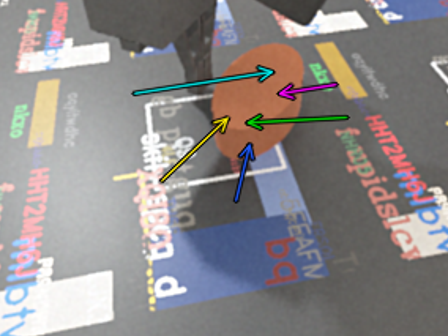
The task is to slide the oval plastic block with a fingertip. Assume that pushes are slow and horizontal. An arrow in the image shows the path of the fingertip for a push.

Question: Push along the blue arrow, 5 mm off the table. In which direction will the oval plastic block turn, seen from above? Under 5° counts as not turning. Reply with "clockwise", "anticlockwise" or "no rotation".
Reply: no rotation

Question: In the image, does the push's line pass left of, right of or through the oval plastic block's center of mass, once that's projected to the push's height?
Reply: Through it

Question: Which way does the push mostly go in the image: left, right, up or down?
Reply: up

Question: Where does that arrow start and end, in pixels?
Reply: From [236, 200] to [249, 145]
